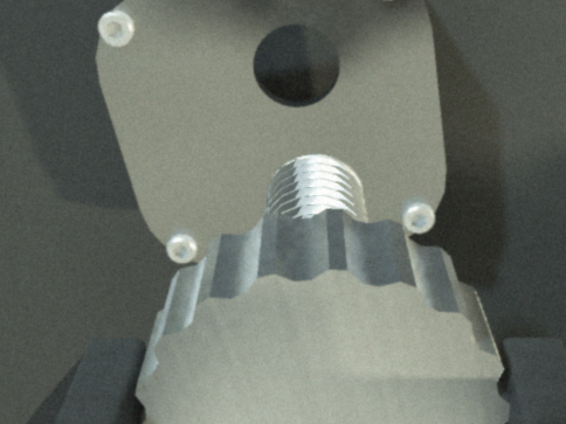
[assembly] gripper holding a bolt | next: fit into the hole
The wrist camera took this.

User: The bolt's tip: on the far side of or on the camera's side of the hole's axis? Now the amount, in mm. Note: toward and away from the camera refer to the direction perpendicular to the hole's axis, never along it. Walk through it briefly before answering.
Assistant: Leading end at (315, 195), hole at (296, 66)
Gap along the axis ≈ 30.2 mm
Pushed straight in, it lands at (319, 104)
Its miss has a component of 35.4 px away from the camera
Scale that way ≈ 5.99 px/mm
Offset = 35.4 / 5.99 = 5.9 mm
=> 5.9 mm to the far side
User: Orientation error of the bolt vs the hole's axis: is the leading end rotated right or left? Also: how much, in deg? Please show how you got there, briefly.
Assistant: Leading end at (315, 195)
30 mm back along its center line: (319, 366)
If it were straight, that would be at (307, 365)
The difference has a component of 12.4 px right
At about 11.78 px/mm, that's 12.4 / 11.78 = 1.1 mm
Its tail end leans asin(1.1 / 30) = 2° that way, so its leading end points left
=> 2° left
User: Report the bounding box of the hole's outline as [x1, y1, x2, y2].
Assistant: [253, 24, 339, 107]
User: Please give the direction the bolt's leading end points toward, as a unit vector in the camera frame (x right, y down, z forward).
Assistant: [0.03, -0.45, 0.89]
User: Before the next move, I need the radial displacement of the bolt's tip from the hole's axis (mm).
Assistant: 7.2
